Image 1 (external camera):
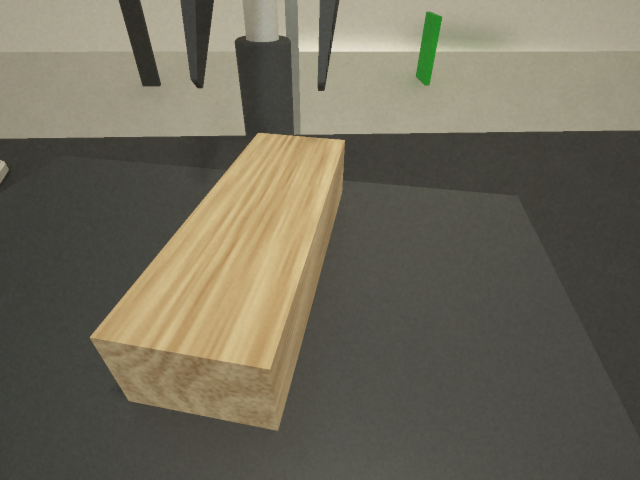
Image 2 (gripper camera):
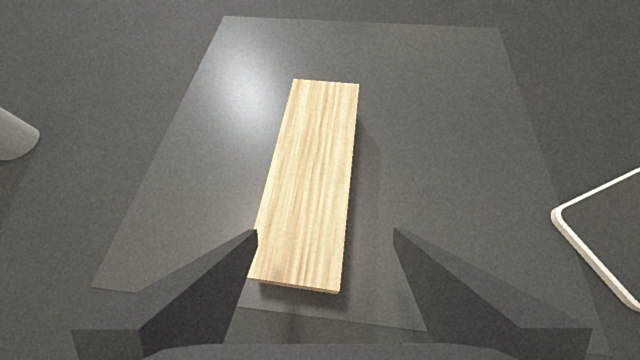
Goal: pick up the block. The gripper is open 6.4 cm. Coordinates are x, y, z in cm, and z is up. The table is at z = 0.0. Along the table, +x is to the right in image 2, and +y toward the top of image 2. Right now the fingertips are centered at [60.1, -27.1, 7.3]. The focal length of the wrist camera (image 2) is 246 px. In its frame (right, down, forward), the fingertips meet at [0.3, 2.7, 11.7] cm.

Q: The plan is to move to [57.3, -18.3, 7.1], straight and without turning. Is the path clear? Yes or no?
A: Yes

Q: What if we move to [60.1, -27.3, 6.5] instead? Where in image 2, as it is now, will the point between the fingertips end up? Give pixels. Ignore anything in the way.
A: [325, 244]

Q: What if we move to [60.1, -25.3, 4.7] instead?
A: [324, 217]
